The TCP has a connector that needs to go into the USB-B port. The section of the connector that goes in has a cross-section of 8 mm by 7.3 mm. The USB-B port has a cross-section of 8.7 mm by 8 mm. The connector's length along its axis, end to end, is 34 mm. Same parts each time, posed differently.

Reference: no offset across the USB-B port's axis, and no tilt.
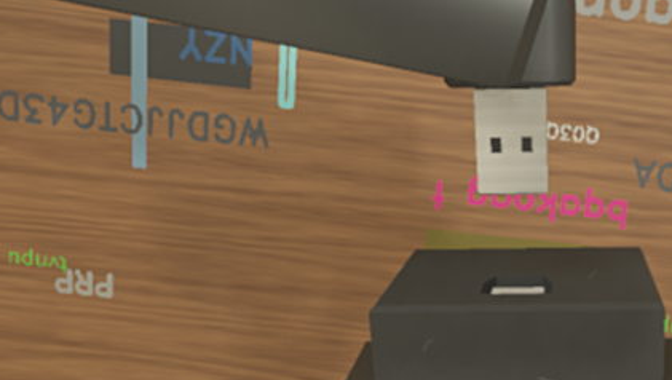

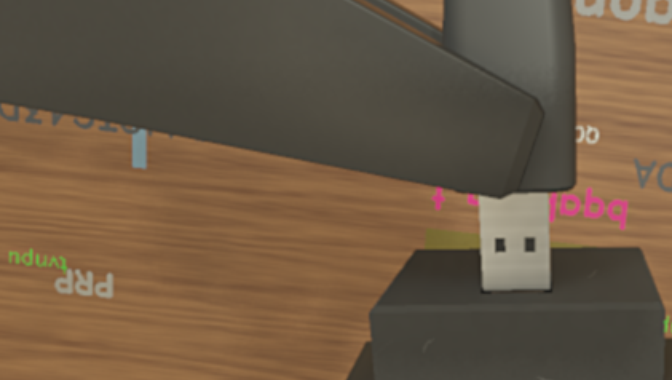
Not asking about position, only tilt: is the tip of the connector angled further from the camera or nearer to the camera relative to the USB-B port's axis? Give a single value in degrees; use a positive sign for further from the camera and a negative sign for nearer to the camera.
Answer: 0

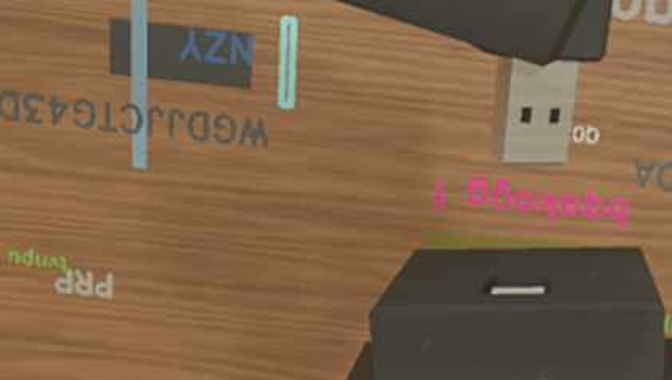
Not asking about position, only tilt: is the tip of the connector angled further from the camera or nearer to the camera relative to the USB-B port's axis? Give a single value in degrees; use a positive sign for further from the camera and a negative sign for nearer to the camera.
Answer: 8

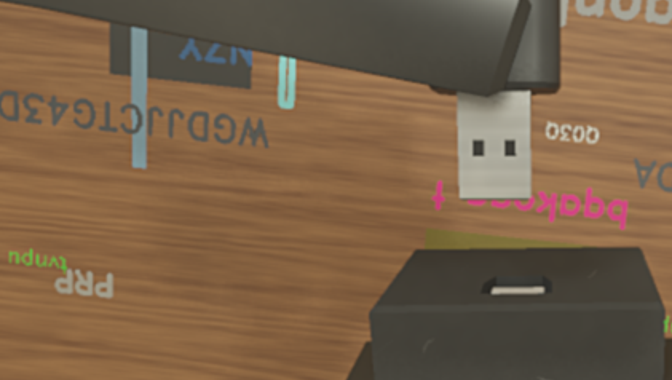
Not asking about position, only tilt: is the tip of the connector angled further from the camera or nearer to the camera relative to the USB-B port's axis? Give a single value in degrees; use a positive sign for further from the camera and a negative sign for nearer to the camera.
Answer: -7

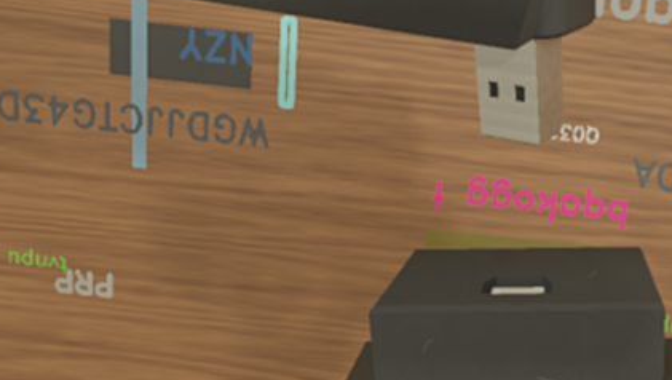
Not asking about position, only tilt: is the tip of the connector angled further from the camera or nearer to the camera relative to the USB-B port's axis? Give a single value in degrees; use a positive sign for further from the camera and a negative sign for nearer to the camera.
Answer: 14

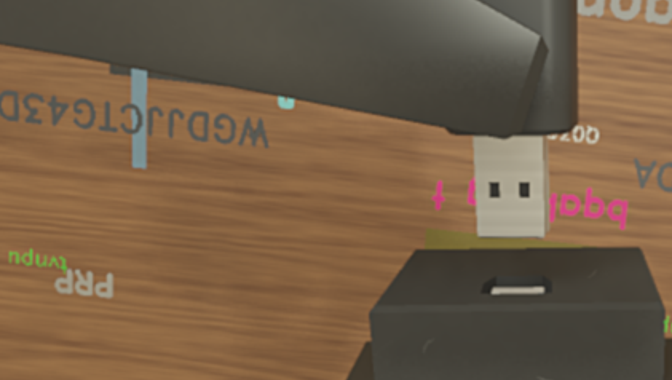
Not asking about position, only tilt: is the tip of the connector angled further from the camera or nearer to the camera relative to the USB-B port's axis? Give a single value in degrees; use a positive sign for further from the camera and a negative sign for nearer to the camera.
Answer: 0

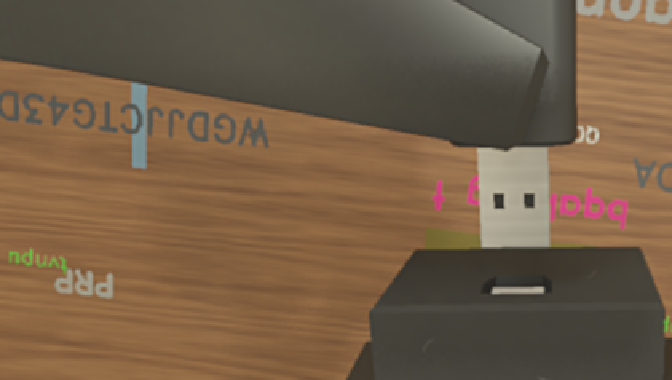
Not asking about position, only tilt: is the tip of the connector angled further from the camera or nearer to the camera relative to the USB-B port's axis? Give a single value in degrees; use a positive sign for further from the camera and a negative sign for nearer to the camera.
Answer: 0

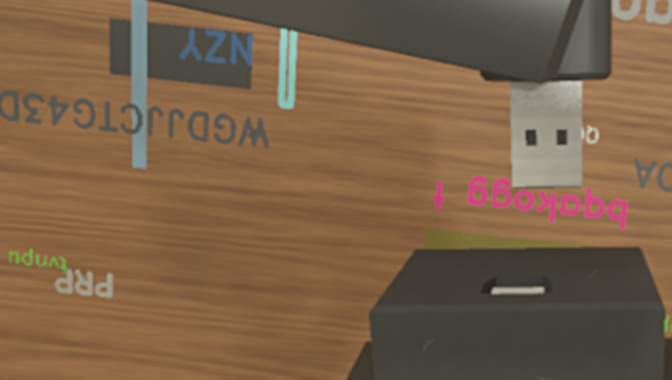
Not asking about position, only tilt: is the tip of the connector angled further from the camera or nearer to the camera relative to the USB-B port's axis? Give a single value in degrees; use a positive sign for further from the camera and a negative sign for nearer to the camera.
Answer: -3
